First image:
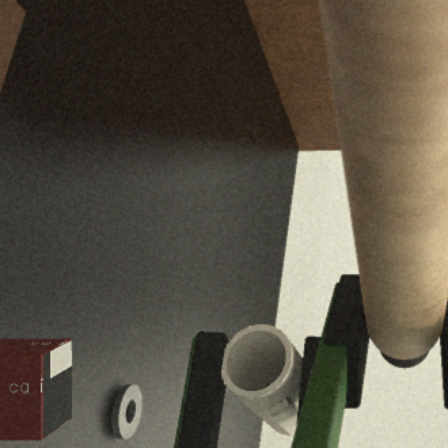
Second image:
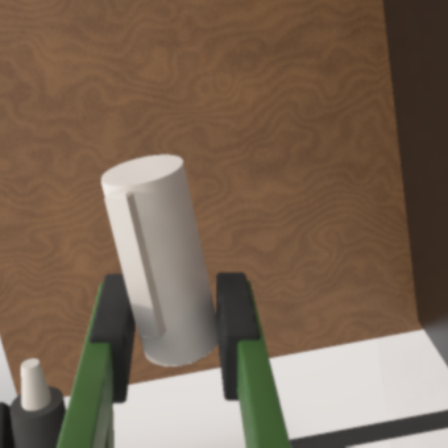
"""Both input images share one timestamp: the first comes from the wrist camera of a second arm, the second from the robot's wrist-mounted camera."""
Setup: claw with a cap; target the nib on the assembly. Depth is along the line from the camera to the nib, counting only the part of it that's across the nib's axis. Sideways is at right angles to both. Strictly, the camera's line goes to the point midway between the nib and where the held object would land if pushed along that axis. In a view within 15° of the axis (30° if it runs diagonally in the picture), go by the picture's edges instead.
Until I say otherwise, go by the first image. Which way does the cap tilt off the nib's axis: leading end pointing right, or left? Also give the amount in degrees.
4° left

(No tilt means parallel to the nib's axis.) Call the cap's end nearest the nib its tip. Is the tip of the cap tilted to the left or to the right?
The tip is tilted to the left.

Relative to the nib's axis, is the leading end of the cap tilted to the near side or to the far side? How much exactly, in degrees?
4° to the far side

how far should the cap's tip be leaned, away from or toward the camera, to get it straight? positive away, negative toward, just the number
-4°

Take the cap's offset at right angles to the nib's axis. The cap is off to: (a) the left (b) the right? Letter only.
a

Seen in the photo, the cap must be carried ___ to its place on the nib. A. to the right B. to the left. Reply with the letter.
A
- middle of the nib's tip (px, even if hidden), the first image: [404, 352]
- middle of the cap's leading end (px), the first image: [256, 360]
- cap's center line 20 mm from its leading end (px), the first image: [277, 383]
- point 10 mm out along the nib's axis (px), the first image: [404, 363]
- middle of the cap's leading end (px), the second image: [182, 343]
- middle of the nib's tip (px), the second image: [30, 363]
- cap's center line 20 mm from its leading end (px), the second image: [162, 259]
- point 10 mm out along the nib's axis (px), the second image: [22, 321]
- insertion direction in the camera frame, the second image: [0.10, 0.97, 0.23]
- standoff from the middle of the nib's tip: 0.0017 m
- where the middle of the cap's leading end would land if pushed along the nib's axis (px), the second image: [183, 350]
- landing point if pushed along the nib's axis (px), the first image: [254, 358]

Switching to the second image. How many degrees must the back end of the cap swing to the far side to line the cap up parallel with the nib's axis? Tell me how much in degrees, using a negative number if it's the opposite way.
1
